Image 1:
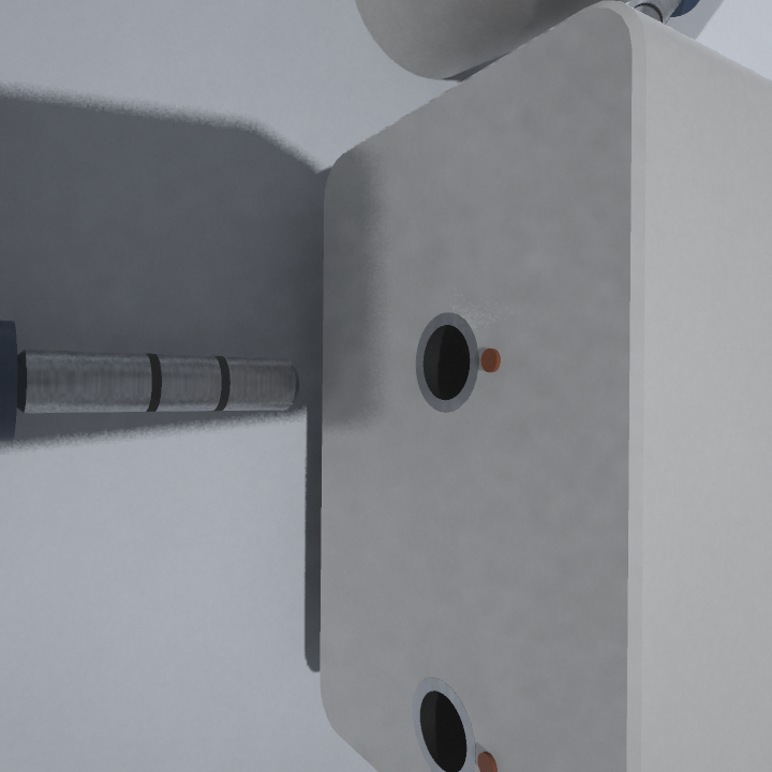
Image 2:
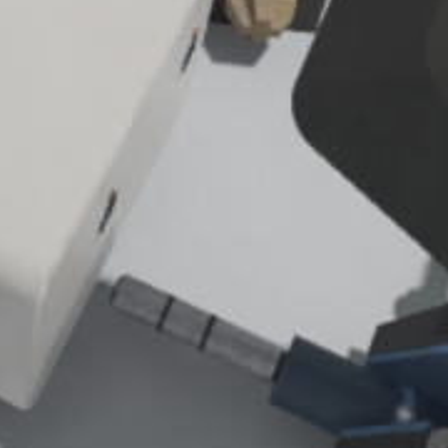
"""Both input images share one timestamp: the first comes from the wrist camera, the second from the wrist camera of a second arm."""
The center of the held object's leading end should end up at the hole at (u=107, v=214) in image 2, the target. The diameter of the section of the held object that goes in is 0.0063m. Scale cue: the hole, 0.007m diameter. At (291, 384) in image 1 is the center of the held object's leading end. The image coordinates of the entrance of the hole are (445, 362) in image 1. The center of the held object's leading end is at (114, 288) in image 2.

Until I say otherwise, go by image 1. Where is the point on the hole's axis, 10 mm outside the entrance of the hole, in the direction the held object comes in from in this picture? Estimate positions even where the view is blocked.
(351, 359)
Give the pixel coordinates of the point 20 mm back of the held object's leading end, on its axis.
(120, 382)
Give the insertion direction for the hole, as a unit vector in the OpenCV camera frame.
[0.84, 0.01, 0.55]
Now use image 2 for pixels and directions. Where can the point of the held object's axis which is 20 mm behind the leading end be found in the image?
(224, 340)
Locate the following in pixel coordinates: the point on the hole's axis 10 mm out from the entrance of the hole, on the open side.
(166, 241)
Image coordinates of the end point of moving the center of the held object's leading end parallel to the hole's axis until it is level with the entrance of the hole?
(98, 281)
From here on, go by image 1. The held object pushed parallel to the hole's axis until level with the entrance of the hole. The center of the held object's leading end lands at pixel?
(313, 384)
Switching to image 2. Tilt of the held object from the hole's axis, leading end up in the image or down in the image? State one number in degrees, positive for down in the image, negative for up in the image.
0
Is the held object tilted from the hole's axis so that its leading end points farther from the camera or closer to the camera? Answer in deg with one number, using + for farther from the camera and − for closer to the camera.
0
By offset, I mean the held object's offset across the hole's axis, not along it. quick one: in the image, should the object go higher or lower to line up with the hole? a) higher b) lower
a
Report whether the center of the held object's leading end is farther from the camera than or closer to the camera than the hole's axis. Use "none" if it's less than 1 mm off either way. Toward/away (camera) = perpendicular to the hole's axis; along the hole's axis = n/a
Farther
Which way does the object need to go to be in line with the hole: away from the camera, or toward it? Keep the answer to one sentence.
It needs to go toward the camera.
